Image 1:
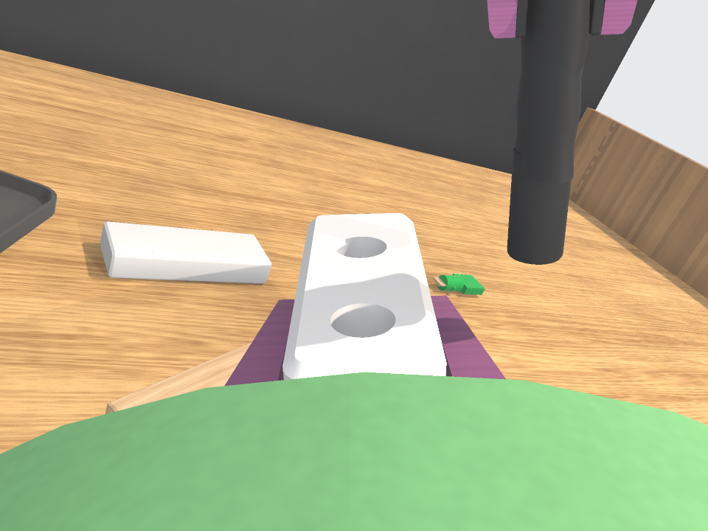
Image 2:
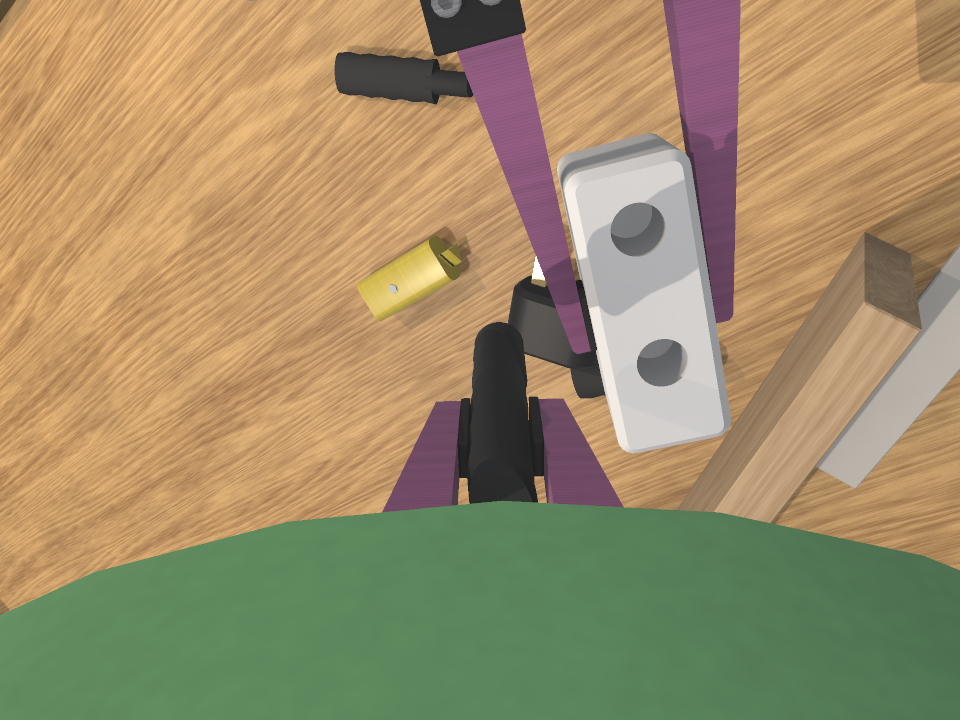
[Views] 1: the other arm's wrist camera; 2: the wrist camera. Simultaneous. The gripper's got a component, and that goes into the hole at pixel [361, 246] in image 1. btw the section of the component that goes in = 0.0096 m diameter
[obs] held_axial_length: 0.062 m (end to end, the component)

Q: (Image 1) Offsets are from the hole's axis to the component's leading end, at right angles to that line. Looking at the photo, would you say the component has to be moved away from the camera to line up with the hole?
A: Yes
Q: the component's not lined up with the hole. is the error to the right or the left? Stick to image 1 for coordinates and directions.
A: to the right
